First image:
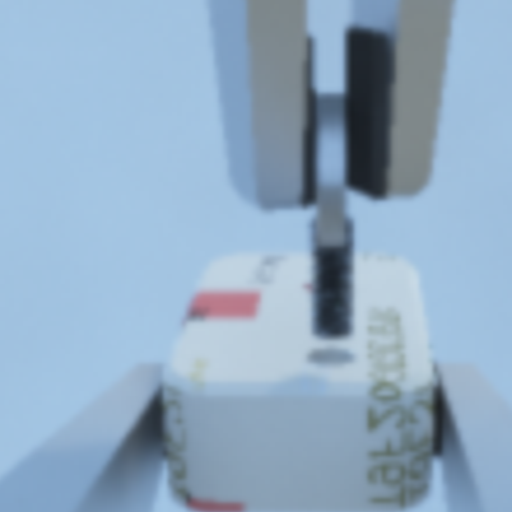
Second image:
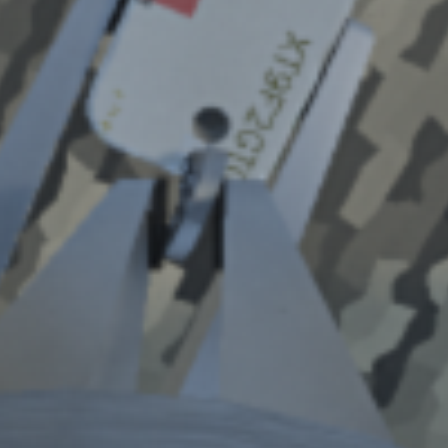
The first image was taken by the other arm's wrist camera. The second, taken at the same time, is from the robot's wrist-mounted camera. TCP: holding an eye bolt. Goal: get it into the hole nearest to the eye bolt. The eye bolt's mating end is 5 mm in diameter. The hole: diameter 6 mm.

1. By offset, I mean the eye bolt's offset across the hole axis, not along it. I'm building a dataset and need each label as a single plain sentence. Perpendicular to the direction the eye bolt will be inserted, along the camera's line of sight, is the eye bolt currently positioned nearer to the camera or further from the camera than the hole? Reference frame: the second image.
It is positioned further from the camera.
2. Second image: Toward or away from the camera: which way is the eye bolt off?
Away from the camera
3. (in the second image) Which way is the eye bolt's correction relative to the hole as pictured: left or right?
Right
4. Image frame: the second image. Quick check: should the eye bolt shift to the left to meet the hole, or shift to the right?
It should shift to the right.
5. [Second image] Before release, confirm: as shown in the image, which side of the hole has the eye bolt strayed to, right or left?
Left
